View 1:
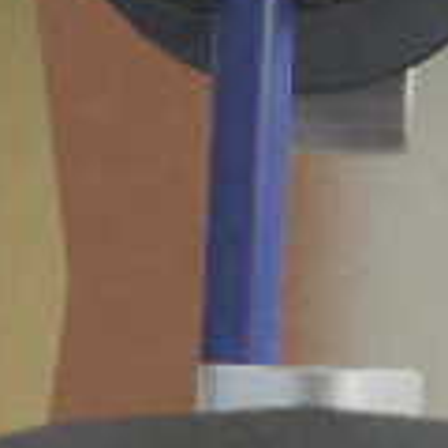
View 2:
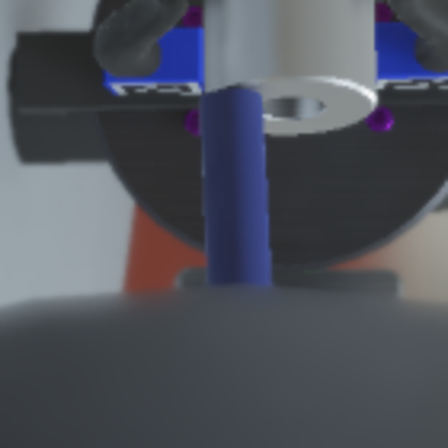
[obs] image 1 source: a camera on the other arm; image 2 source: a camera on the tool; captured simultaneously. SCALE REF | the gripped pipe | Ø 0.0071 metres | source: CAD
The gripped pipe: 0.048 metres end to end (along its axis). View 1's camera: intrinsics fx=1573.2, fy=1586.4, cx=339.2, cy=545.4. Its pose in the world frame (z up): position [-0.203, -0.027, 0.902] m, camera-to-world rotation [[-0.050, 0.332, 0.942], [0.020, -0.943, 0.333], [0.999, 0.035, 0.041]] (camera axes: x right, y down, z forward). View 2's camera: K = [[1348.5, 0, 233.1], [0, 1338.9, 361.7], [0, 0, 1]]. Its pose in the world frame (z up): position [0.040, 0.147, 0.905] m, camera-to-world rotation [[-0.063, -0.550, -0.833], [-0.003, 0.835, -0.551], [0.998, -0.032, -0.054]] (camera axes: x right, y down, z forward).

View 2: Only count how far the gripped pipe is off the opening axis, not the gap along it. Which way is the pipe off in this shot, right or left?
It's off to the left.
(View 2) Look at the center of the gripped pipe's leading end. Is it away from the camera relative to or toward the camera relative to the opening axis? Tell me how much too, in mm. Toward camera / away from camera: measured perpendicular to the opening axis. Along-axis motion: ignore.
5 mm toward
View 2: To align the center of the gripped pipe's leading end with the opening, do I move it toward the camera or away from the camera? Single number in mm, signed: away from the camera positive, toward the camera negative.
5
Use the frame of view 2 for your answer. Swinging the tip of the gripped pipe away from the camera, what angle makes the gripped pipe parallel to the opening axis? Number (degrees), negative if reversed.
1
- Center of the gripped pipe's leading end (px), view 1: (238, 363)
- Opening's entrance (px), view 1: (310, 368)
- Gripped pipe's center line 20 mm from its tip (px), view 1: (248, 142)
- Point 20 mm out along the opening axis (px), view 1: (316, 140)
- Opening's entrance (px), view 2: (290, 109)
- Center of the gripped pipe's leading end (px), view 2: (230, 98)
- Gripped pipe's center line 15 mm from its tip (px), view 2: (236, 227)
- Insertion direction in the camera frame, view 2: [-0.01, -0.99, 0.14]
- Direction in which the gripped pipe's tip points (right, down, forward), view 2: [-0.04, -0.99, 0.12]
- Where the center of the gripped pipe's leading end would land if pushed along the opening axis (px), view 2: (230, 96)
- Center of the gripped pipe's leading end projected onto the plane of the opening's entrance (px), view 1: (238, 366)
